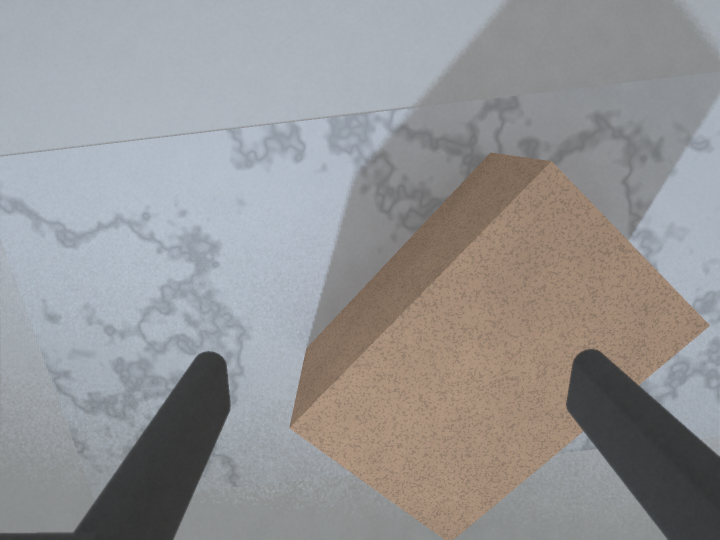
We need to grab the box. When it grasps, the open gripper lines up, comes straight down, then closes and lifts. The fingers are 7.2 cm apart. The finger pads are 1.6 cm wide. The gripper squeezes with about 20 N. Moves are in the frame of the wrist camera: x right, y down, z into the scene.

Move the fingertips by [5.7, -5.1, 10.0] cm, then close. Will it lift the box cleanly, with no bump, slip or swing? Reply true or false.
false

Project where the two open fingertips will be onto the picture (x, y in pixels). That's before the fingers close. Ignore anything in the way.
[427, 206] and [590, 206]

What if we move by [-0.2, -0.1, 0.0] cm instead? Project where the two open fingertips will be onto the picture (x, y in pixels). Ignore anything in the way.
[219, 378] and [554, 376]

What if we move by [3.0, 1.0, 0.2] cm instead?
[372, 427] and [698, 424]

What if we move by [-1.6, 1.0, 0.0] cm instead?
[157, 428] and [493, 425]
